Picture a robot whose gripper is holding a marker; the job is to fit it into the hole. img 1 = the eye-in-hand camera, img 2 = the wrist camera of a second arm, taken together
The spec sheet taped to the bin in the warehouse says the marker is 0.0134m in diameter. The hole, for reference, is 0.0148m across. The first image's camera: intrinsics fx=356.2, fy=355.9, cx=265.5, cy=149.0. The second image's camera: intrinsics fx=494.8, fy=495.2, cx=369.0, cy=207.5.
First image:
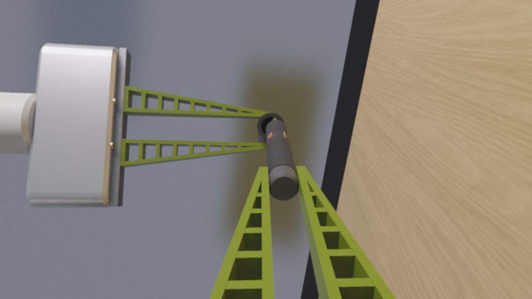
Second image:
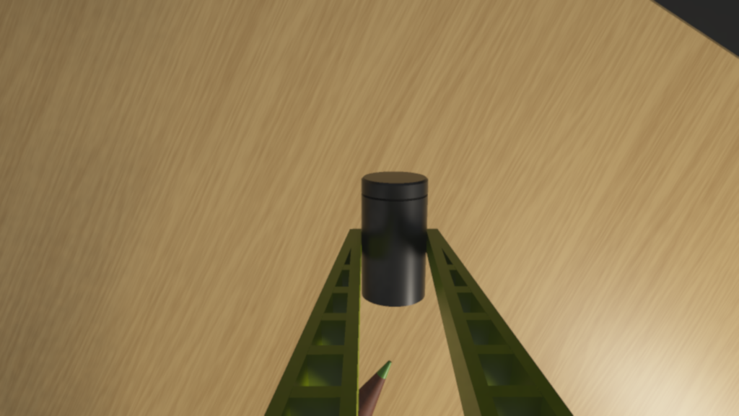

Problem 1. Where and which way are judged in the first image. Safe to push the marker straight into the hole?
Not yet. Swing the marker's tail end 29° toward the top of the picture, pivoting on its leading end. Shift the marker 2 mm to the left and 1 mm toward the top of the picture. Then guide it straight in.
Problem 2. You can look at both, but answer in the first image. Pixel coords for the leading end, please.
(274, 119)
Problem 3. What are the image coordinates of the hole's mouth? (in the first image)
(270, 126)
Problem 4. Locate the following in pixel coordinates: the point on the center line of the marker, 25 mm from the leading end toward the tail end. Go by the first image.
(276, 129)
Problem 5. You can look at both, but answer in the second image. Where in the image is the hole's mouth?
(393, 293)
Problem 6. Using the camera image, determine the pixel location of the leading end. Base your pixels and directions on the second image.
(390, 361)
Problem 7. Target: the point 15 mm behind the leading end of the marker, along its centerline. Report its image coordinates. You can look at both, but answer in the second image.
(369, 393)
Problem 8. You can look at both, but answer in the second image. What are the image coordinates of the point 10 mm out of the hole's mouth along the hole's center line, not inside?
(392, 319)
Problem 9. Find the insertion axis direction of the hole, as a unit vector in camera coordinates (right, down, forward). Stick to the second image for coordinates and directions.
[0.00, -0.97, -0.25]
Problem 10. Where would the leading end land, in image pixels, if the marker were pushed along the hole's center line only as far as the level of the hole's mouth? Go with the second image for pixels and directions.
(390, 290)
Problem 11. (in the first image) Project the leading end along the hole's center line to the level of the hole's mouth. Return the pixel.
(273, 127)
